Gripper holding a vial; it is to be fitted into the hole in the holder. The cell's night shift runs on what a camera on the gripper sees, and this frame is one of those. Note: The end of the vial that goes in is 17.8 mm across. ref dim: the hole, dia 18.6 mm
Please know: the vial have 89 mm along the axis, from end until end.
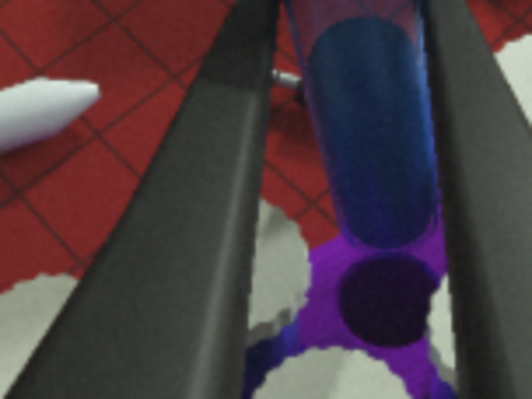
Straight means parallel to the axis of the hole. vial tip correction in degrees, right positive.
-6

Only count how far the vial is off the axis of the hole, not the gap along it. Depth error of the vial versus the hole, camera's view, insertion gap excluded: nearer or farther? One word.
farther

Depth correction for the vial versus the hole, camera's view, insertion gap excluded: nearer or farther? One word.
nearer

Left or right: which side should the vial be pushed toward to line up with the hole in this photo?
right

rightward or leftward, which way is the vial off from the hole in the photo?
leftward
